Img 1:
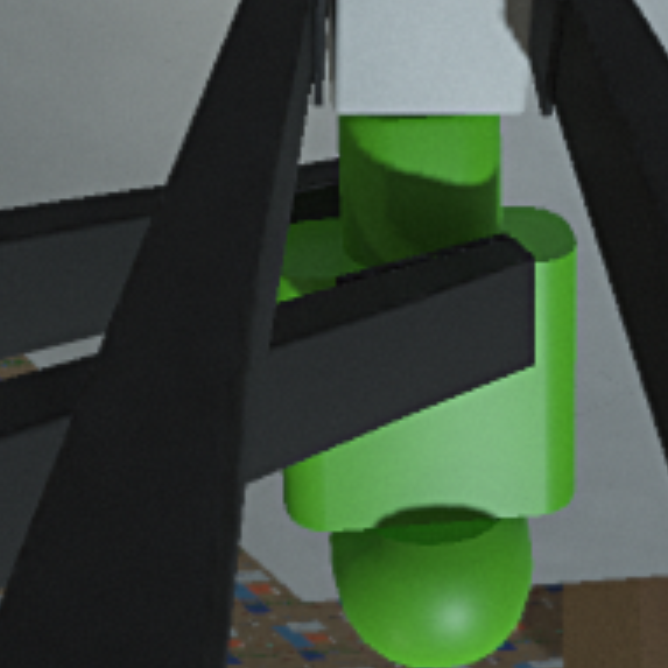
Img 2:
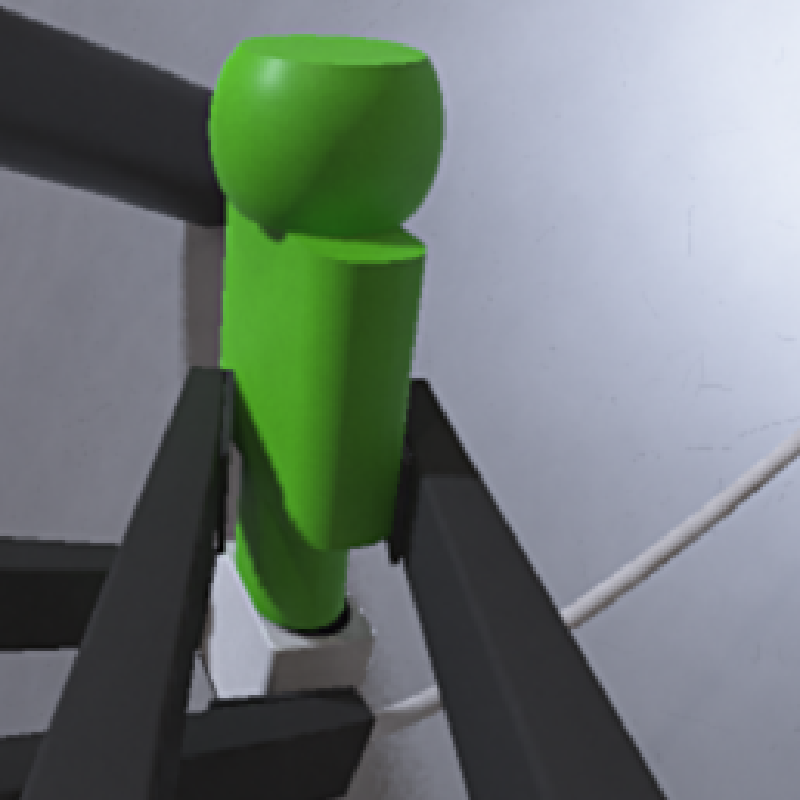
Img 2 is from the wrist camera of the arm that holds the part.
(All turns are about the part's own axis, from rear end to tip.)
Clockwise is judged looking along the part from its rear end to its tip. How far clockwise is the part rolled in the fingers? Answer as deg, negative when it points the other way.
-18
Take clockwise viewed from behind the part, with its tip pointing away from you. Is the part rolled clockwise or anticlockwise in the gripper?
Anticlockwise
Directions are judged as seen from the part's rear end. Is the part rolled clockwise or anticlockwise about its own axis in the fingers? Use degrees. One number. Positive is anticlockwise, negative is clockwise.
18
